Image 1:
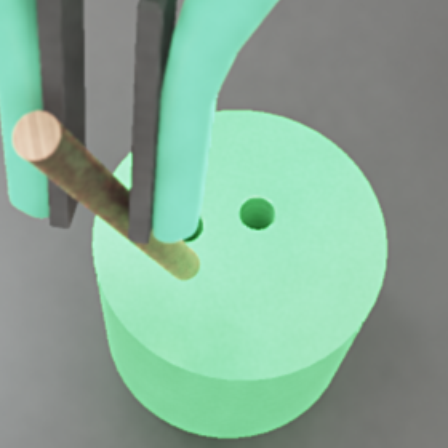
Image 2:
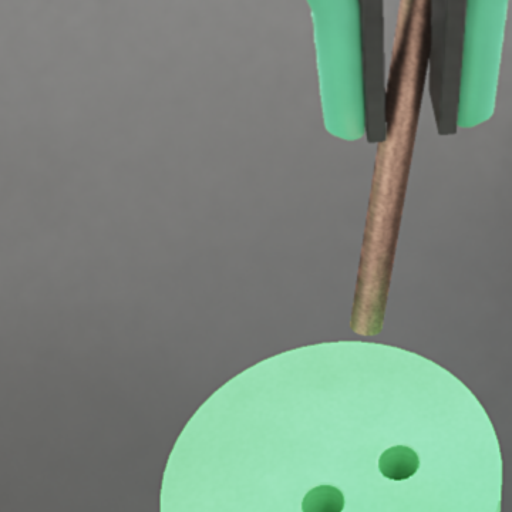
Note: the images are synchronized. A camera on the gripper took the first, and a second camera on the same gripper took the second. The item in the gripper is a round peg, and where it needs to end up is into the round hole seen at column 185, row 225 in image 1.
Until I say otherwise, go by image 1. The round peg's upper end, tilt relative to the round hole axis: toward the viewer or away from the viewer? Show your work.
Tip at (184, 264)
30 mm back along its center line: (108, 198)
If it were straight, that would be at (189, 146)
The difference has a component of 48.6 px toward the viewer
At about 9.32 px/mm, that's 48.6 / 9.32 = 5.2 mm
Its upper end leans asin(5.2 / 30) = 10° that way, so its tip points away from the viewer
Answer: Toward
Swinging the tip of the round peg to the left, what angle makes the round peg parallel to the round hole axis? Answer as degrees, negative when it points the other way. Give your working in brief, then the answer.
Tip at (184, 264)
30 mm back along its center line: (108, 198)
If it were straight, that would be at (189, 146)
The difference has a component of 78.7 px to the left
At about 10.39 px/mm, that's 78.7 / 10.39 = 7.6 mm
Its upper end leans asin(7.6 / 30) = 15° that way, so its tip points to the right
Answer: 15
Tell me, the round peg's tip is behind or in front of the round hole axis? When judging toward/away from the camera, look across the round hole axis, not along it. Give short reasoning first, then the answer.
Image 1: tip at (184, 264), round hole at (185, 225)
Image 2: tip at (365, 326), round hole at (398, 461)
Let g be the gap along the axis, d the offset away from image 1's camera, and s the offset to the right in image 1
s ≈ 0.1 mm
In image 1 it looks -4.9 mm out along the axis: 0.42 g + 0.91 d = -4.9
In image 2 it looks 16.4 mm out along the axis: 0.57 g - 0.8 d - 0.2 s = 16.4
Solving: g = 12.9 mm, d = -11.3 mm
Answer: In front
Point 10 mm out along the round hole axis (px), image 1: (186, 193)
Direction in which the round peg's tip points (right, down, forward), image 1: [0.26, 0.16, 0.95]
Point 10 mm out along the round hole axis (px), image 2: (395, 411)
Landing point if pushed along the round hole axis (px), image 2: (371, 393)
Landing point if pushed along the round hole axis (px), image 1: (183, 300)
